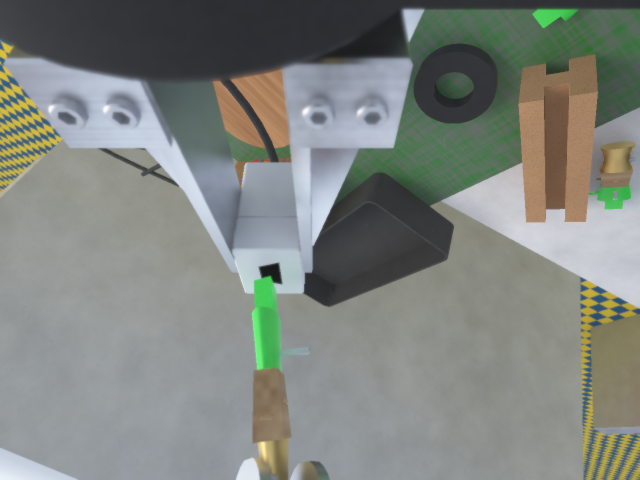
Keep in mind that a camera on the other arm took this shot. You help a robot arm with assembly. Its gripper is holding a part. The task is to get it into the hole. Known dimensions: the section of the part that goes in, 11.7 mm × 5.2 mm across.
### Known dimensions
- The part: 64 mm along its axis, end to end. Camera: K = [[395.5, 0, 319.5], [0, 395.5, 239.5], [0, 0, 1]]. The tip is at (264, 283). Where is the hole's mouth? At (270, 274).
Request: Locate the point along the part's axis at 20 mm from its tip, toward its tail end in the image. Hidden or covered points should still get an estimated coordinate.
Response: (268, 352)

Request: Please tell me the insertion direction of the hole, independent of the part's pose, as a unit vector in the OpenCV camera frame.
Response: [0.00, -0.82, 0.58]

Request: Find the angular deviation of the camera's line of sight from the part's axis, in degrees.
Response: 70.0

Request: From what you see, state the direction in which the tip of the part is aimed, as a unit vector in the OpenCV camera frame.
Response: [-0.11, -0.90, 0.43]

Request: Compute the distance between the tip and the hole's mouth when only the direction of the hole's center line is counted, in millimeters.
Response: 3.3

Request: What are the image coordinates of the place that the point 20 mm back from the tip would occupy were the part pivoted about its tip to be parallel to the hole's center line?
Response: (258, 349)

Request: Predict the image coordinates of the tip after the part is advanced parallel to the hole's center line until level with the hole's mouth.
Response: (265, 273)

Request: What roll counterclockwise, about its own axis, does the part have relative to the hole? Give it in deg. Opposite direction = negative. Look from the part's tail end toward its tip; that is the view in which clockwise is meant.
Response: +2.0

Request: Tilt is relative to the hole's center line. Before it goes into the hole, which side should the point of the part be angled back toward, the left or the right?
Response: It should be angled back toward the right.

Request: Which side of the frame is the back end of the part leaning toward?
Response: Right

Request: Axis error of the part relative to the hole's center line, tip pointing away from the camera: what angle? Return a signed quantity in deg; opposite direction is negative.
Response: -8.5

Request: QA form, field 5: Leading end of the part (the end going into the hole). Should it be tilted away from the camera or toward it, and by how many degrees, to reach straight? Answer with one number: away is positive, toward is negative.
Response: 8.5°
